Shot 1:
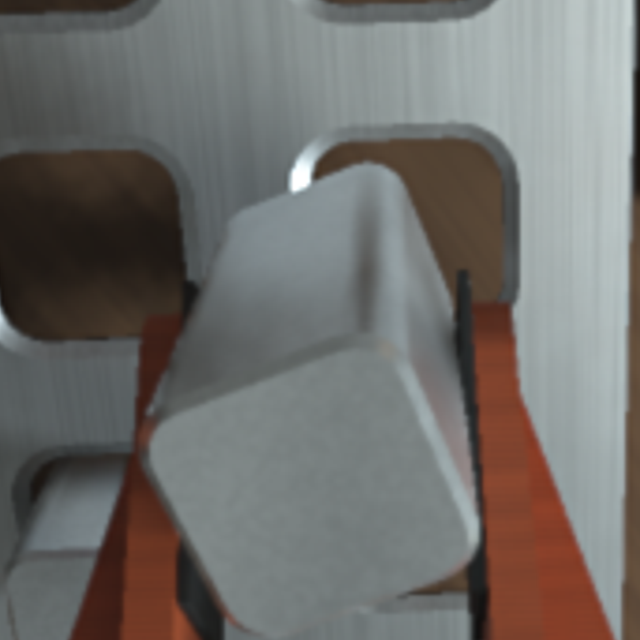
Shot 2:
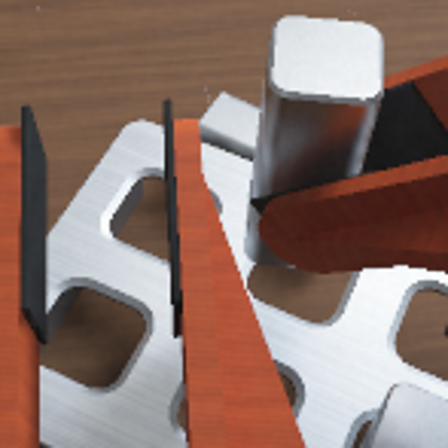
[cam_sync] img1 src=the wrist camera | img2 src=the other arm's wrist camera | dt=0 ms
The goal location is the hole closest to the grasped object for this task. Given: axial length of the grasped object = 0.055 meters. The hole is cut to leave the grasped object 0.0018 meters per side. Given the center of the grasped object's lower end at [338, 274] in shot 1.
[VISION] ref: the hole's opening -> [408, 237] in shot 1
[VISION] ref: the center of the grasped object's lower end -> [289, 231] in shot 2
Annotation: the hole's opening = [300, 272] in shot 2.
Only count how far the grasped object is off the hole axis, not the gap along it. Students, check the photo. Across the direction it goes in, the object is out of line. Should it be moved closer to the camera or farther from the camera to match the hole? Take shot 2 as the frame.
Farther

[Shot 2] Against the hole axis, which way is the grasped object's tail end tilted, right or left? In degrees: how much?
Left, 0.5°

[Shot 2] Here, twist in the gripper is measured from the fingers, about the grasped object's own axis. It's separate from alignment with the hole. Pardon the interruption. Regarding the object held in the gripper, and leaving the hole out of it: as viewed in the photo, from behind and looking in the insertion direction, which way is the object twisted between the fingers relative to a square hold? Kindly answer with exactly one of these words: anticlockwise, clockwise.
anticlockwise

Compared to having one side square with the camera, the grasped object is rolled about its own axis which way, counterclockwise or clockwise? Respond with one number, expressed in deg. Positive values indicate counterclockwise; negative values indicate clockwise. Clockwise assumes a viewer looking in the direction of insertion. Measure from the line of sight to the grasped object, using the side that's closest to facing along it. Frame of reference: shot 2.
+7.3

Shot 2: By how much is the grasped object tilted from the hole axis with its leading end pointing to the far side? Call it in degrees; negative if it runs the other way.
+0.8

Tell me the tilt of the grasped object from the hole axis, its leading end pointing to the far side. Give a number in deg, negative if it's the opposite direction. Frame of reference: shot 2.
+0.8

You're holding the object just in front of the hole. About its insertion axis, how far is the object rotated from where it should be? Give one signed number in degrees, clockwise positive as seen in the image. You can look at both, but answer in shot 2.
-19.7°
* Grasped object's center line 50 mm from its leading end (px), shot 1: [315, 470]
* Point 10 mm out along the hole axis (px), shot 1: [410, 260]
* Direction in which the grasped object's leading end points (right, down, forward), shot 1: [-0.06, -0.41, 0.91]
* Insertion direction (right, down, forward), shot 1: [-0.08, -0.42, 0.90]
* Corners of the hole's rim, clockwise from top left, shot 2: [275, 221], [360, 255], [328, 328], [239, 290]
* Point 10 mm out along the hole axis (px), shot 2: [306, 250]
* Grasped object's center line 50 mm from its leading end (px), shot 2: [323, 74]
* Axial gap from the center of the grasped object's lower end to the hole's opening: 26 mm
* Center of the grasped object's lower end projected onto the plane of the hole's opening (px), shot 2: [276, 291]
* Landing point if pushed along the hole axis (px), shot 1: [342, 212]
